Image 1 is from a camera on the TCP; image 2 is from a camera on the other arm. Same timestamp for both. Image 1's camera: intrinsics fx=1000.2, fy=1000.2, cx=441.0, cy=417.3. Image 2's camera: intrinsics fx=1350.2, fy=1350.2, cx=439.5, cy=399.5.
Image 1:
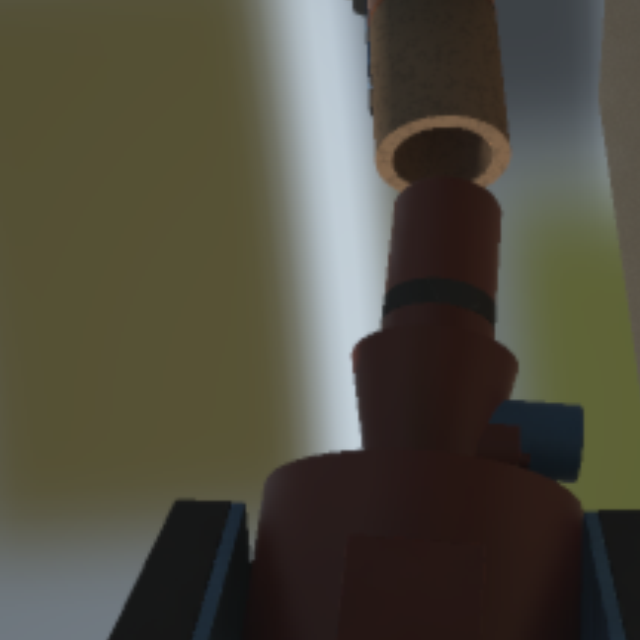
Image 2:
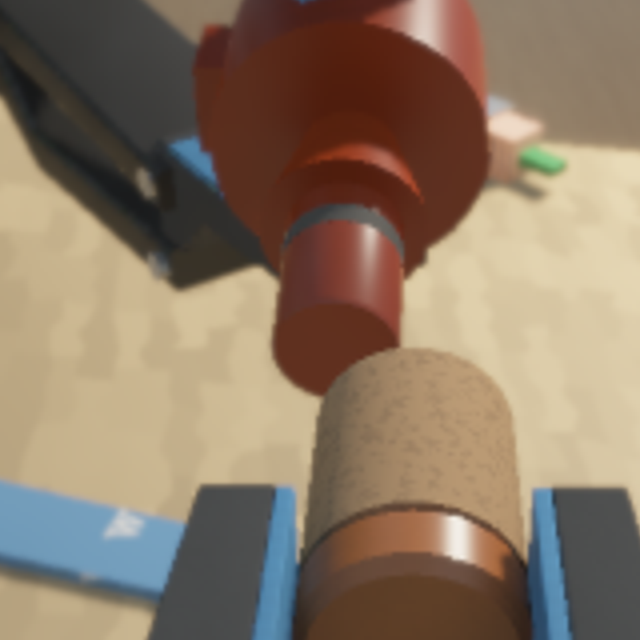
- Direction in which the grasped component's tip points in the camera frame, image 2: [0.01, 0.66, -0.75]
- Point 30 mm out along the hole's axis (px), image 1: [458, 360]
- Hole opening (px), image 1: [443, 159]

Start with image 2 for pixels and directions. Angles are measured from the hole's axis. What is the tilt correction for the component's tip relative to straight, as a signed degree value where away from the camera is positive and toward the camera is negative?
-8°

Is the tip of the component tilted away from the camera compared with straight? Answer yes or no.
yes

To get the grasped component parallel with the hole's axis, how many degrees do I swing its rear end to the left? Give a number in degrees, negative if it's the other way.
-1
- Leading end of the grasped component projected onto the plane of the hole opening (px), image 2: [328, 426]
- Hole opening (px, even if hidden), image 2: [415, 432]
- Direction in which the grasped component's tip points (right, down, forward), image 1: [0.07, -0.92, 0.38]
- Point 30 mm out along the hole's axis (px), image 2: [416, 278]
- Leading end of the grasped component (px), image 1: [448, 207]
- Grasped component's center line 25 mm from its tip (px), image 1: [432, 392]
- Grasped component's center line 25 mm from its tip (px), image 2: [346, 215]
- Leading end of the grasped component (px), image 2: [336, 353]

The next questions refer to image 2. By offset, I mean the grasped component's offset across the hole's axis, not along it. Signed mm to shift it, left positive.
-8.0 mm

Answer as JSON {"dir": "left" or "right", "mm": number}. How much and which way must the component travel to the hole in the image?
{"dir": "right", "mm": 8.0}
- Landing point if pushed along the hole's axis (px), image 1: [441, 121]

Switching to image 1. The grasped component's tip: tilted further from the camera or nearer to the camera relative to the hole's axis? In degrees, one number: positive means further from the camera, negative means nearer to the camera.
1
